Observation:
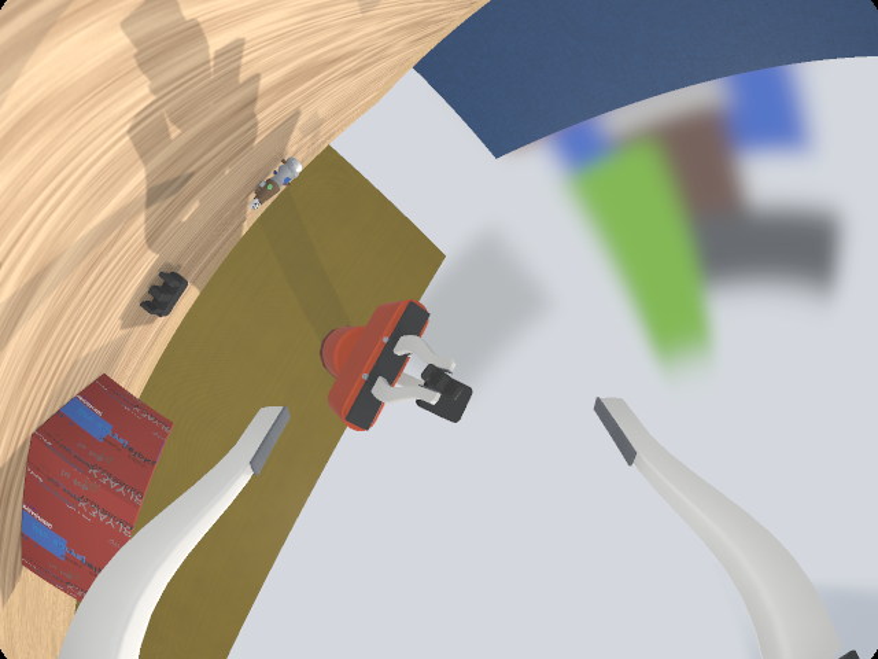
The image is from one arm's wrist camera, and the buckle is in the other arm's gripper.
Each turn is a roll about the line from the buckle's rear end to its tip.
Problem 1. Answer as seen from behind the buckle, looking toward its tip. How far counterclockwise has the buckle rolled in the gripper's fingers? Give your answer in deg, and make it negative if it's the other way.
9
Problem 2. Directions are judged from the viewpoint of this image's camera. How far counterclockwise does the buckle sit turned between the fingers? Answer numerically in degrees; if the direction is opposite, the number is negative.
-9
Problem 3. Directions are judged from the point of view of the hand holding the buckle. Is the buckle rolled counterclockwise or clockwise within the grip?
counterclockwise
